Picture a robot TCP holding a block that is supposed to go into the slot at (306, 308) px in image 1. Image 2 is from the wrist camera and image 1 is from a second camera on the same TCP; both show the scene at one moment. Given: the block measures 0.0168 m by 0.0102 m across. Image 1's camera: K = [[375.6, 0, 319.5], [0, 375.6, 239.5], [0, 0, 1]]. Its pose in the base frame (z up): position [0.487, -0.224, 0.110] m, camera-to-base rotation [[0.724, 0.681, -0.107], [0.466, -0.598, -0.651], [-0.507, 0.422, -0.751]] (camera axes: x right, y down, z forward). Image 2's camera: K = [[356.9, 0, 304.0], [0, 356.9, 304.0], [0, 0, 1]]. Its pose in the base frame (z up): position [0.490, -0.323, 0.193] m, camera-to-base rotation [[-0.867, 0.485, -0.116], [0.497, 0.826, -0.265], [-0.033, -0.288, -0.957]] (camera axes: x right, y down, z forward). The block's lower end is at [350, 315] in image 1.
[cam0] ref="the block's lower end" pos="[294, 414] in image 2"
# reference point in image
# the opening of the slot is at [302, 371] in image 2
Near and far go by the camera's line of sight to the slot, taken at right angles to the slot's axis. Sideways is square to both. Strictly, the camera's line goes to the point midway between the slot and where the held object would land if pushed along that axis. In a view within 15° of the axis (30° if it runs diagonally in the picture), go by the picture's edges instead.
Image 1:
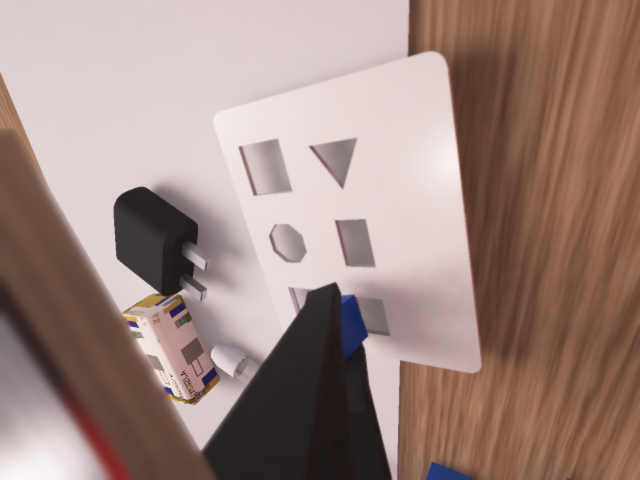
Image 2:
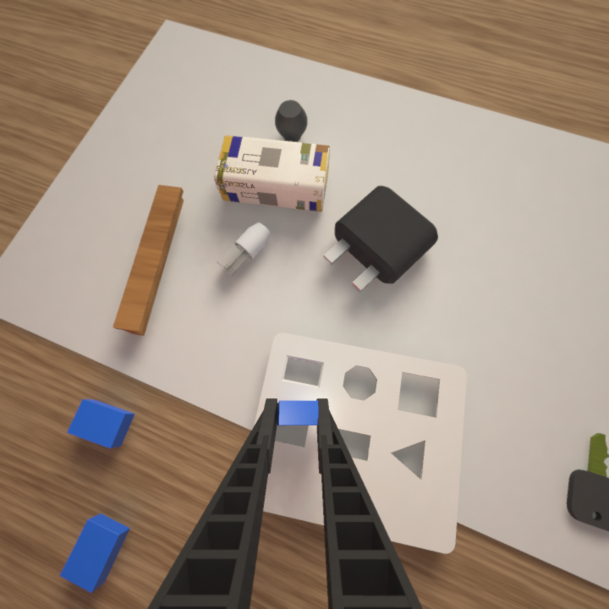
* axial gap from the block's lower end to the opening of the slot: 1 mm
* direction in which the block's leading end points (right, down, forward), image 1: [0.58, -0.31, 0.75]
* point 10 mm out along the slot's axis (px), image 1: [293, 323]
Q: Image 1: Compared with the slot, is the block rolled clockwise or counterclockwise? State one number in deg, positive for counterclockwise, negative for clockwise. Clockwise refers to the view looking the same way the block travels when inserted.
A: +11
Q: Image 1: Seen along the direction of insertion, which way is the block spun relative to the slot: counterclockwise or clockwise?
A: It's spun counterclockwise.
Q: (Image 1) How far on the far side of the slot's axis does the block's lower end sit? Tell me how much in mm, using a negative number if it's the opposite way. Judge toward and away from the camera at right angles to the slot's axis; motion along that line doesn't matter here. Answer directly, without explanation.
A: -16
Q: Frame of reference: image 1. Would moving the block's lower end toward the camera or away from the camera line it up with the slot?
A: away
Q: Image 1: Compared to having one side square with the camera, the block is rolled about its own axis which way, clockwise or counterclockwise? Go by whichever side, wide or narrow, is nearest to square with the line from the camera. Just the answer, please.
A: clockwise
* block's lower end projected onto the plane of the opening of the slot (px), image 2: [294, 414]
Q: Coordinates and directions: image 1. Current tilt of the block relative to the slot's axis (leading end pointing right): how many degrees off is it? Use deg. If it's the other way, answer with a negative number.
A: +7
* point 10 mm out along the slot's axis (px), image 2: [301, 369]
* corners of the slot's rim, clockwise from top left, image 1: [290, 288], [312, 290], [323, 328], [301, 325]
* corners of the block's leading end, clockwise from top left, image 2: [277, 403], [311, 403], [311, 425], [277, 425]
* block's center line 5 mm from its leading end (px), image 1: [343, 321]
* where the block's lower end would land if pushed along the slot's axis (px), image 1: [352, 313]
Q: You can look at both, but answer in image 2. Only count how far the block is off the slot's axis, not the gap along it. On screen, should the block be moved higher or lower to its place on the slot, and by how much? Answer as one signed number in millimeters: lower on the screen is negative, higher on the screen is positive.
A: +21 mm
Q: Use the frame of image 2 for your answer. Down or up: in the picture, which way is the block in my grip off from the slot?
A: down
